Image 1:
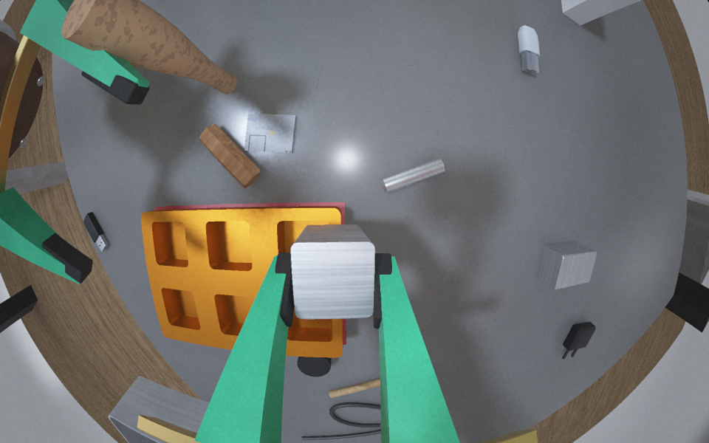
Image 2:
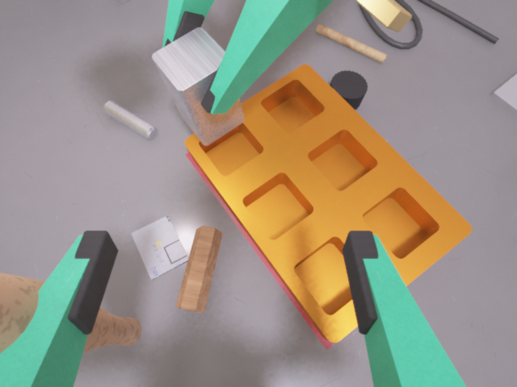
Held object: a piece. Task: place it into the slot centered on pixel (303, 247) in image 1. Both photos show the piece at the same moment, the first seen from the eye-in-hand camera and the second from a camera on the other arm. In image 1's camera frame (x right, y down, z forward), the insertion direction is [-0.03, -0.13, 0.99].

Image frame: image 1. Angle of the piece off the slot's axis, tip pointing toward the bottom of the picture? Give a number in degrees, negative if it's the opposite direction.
1
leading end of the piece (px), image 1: (332, 251)
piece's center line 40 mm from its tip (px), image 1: (333, 275)
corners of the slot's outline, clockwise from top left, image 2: (196, 141), (237, 115), (265, 150), (224, 178)
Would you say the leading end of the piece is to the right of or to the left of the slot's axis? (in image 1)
right
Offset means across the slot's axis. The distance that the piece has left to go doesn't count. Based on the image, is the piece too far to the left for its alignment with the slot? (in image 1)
No
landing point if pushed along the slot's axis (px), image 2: (215, 126)
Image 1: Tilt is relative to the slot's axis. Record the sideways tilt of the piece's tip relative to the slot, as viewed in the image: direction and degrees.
Left, 3°
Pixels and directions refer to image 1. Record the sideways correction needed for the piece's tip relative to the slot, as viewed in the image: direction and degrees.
Right, 3°
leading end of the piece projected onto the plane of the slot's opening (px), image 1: (333, 247)
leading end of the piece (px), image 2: (212, 117)
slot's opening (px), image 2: (230, 146)
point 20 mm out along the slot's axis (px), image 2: (226, 129)
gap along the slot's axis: 10.0 mm
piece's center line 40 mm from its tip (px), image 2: (195, 70)
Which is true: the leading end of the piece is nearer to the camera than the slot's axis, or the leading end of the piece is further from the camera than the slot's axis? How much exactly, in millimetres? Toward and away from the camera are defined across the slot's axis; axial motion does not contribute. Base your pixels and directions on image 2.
further, 16.5 mm
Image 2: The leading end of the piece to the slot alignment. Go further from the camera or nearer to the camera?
nearer
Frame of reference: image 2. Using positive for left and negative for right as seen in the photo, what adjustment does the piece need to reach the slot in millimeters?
-5.7 mm
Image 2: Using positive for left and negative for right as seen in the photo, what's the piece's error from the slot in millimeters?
+5.7 mm
